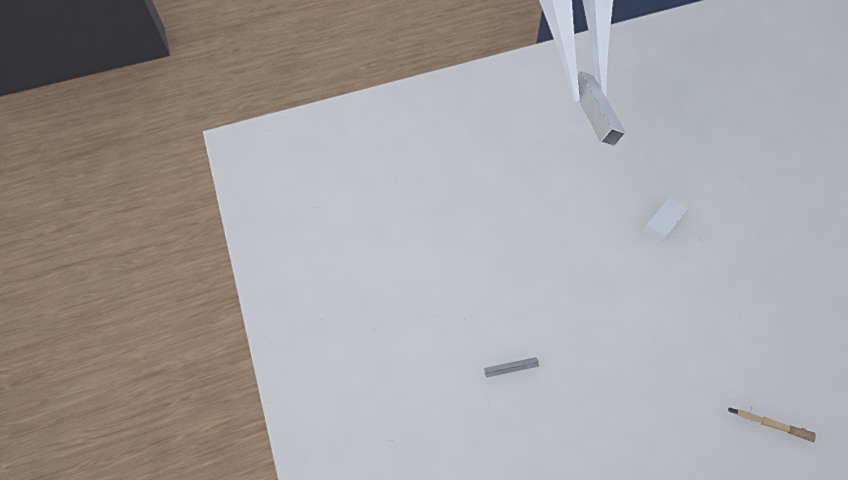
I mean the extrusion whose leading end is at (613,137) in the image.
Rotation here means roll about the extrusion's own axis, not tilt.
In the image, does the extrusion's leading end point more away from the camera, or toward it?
Toward

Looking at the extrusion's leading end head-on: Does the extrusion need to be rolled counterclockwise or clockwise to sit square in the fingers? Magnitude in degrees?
28° counterclockwise

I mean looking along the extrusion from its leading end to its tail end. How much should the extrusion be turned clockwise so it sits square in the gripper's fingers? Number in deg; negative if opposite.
-28
